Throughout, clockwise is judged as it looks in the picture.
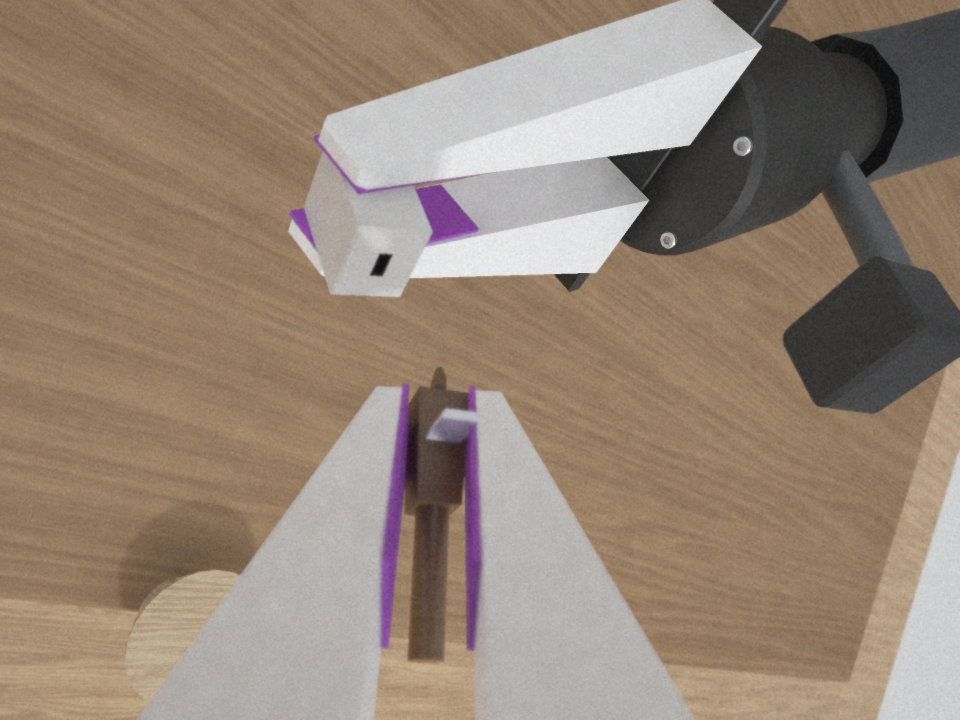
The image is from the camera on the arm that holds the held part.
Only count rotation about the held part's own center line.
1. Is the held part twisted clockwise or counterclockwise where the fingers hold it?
clockwise
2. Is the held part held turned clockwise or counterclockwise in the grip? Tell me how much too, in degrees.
clockwise, 14 degrees
